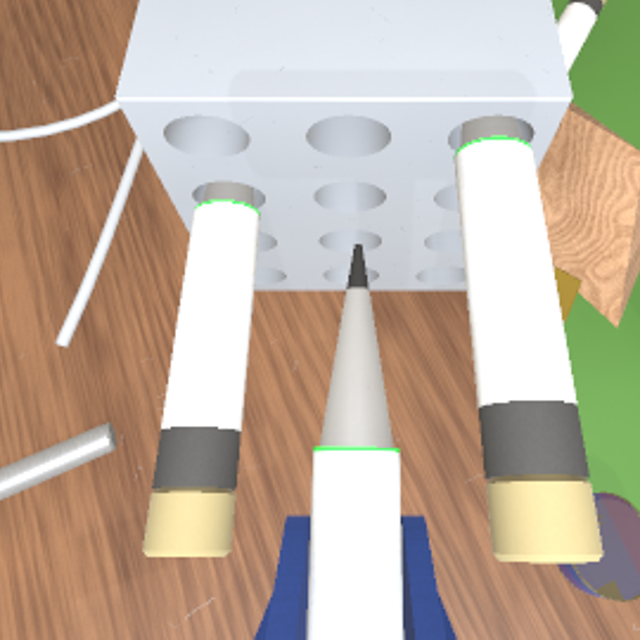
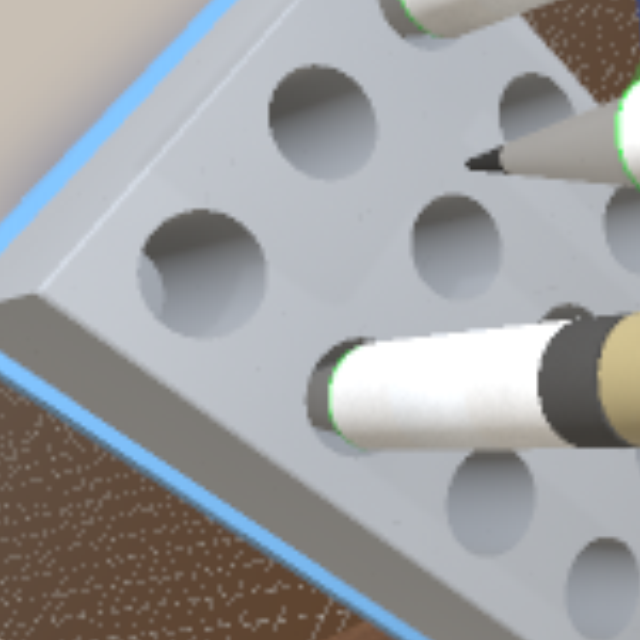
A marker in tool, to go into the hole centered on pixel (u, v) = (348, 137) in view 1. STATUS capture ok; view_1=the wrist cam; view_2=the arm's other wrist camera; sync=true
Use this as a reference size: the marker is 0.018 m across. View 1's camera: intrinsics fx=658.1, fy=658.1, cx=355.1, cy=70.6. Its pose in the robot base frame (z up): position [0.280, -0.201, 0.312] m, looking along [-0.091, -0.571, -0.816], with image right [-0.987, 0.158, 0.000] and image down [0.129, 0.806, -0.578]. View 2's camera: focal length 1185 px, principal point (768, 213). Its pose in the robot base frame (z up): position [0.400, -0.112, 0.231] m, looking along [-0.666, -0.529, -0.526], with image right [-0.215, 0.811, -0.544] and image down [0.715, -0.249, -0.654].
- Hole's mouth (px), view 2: (324, 122)
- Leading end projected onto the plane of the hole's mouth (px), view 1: (358, 171)
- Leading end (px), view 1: (358, 245)
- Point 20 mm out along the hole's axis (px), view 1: (348, 217)

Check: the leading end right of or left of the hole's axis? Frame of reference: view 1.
Right

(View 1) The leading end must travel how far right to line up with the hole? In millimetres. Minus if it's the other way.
-2
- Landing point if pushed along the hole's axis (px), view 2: (403, 181)
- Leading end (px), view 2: (470, 164)
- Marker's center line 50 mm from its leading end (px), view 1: (356, 490)

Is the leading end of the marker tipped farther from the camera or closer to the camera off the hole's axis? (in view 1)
Closer
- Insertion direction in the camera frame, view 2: [-0.77, 0.13, 0.63]
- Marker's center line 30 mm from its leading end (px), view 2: (597, 146)

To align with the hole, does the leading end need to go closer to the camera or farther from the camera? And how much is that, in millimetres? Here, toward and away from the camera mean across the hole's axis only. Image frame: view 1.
Closer, 18 mm

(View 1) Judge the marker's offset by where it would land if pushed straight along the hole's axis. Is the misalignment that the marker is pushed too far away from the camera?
Yes
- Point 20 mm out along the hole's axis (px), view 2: (390, 100)

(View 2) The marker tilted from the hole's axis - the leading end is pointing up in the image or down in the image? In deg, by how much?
Up, 4.5°

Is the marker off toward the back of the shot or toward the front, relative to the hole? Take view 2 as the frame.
Toward the back
